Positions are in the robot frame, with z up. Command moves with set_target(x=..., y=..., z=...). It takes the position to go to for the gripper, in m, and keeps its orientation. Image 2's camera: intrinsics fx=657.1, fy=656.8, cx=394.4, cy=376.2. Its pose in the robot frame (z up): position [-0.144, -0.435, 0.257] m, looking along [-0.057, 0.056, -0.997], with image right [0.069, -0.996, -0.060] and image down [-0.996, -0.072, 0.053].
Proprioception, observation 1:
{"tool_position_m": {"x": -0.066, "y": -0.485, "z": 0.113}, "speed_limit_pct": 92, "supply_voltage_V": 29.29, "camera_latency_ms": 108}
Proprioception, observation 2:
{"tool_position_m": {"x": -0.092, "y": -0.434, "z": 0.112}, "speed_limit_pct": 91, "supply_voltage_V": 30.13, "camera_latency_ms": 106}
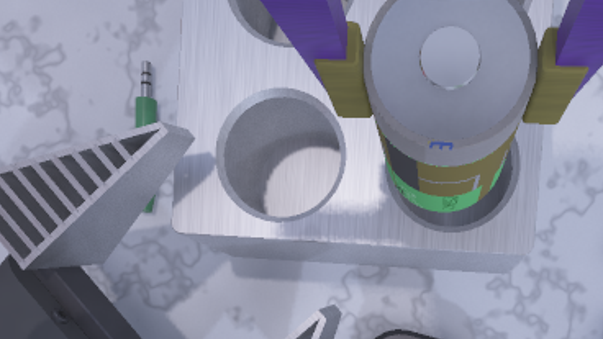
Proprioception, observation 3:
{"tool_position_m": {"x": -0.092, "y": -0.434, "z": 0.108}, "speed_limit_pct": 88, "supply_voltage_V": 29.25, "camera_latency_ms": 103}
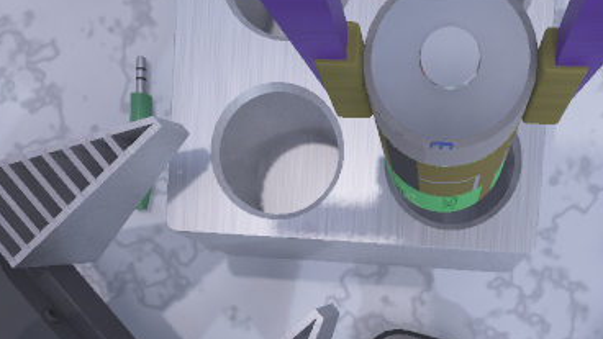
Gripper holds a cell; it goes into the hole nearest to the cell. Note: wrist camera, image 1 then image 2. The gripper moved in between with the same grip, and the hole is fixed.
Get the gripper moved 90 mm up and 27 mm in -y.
set_target(x=-0.092, y=-0.461, z=0.198)
